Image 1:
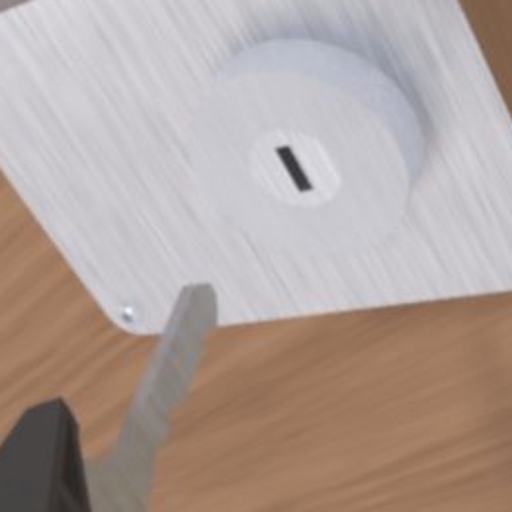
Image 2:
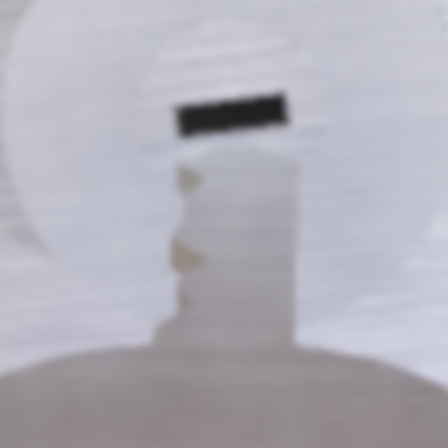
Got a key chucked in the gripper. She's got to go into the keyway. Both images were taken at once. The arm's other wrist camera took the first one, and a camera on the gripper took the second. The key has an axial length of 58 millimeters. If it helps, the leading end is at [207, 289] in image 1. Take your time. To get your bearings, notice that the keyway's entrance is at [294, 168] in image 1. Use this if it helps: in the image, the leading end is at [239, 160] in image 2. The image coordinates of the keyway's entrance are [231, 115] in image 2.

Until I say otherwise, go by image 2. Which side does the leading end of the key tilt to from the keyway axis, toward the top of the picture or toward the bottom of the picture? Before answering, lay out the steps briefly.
Leading end at [239, 160]
30 mm back along its center line: [221, 351]
If it were straight, that would be at [235, 294]
The difference has a component of 58.0 px toward the bottom of the picture
At about 19.41 px/mm, that's 58.0 / 19.41 = 3.0 mm
Its tail end leans asin(3.0 / 30) = 6° that way, so its leading end points toward the top of the picture
Final answer: Up
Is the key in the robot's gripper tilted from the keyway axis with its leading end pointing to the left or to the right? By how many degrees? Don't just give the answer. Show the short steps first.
Leading end at [239, 160]
30 mm back along its center line: [221, 351]
If it were straight, that would be at [235, 294]
The difference has a component of 13.9 px to the left
At about 20.09 px/mm, that's 13.9 / 20.09 = 0.7 mm
Its tail end leans asin(0.7 / 30) = 1° that way, so its leading end points to the right
Final answer: Right, 1°
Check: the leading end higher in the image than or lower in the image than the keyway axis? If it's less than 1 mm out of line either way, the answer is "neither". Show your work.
Leading end at [239, 160], keyway at [231, 115]
Gap along the axis ≈ 24.9 mm
Pushed straight in, it lands at [241, 79]
Its miss has a component of 35.7 px toward the top of the picture
Scale that way ≈ 14.26 px/mm
Offset = 35.7 / 14.26 = 2.5 mm
Final answer: Higher
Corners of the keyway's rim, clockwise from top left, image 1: [273, 148], [289, 144], [314, 189], [299, 192]
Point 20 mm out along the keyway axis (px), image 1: [240, 266]
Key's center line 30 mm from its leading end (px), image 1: [130, 474]
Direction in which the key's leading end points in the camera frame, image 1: [0.33, -0.73, 0.60]
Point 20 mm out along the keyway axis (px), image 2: [228, 182]
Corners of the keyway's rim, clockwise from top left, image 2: [172, 105], [286, 91], [290, 125], [177, 139]
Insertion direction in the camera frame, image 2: [0.02, -0.18, 0.98]
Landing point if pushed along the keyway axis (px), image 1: [276, 166]
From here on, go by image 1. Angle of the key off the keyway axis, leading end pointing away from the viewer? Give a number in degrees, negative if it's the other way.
+3
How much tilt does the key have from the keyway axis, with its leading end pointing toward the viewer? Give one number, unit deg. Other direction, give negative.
-3
